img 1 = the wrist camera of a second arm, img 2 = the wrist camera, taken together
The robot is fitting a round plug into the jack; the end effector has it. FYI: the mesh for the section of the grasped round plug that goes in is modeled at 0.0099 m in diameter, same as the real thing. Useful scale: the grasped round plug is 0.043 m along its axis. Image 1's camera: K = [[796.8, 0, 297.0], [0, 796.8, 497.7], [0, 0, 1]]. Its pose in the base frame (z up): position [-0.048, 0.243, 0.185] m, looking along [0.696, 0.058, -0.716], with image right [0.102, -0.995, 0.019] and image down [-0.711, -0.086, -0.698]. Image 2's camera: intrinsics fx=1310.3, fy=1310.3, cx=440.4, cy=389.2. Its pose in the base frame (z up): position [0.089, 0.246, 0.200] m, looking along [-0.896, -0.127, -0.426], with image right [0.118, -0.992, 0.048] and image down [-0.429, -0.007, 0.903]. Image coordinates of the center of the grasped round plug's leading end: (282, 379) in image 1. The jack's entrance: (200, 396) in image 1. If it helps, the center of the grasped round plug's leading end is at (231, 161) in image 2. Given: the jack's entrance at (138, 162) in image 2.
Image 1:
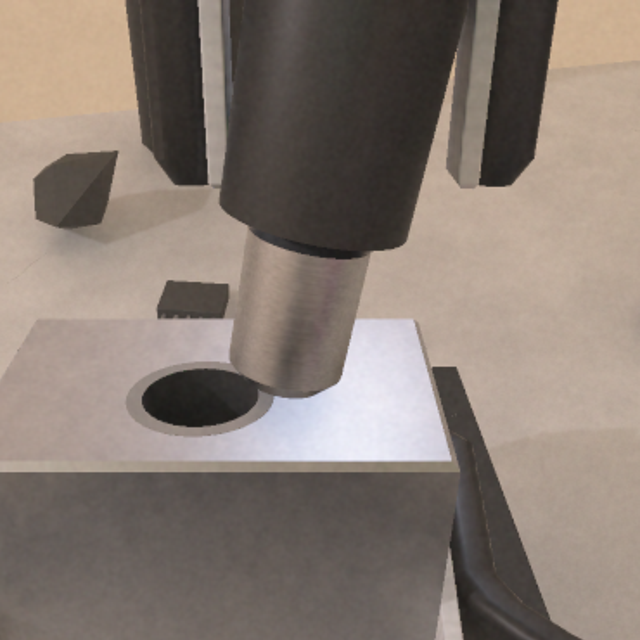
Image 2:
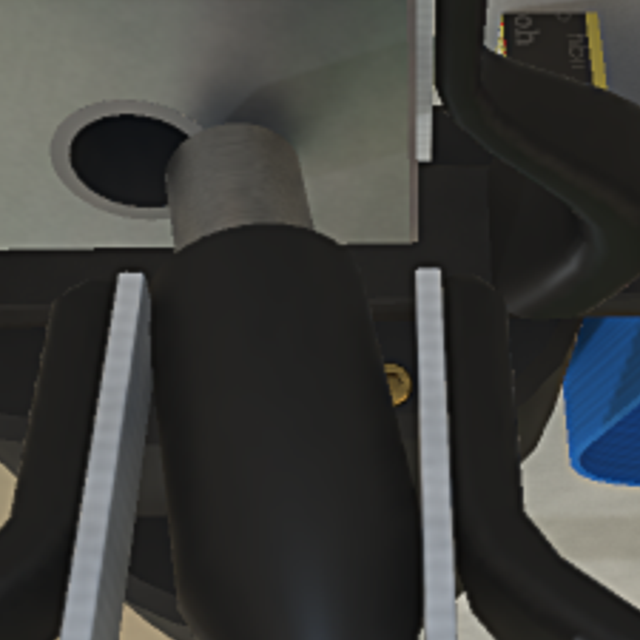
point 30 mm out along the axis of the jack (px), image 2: (92, 515)
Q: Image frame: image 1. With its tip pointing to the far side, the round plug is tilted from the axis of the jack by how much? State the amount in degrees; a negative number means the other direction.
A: -2
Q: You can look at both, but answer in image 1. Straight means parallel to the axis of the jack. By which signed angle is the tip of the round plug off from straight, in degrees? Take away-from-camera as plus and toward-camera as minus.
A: -2°
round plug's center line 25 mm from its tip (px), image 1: (344, 59)
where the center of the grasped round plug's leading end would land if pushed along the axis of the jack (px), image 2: (232, 151)
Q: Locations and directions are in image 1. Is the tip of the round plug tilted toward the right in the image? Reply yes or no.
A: no
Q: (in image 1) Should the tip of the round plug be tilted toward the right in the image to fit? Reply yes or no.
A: yes
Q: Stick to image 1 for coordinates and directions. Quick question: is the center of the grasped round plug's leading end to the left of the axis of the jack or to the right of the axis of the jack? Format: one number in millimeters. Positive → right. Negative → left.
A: 7
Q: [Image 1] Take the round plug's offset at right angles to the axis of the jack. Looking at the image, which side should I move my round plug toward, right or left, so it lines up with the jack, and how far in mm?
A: Left, 7 mm
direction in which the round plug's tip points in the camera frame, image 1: [-0.18, 0.82, 0.55]
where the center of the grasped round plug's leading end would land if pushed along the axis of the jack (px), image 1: (282, 390)
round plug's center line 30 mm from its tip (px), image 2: (291, 496)
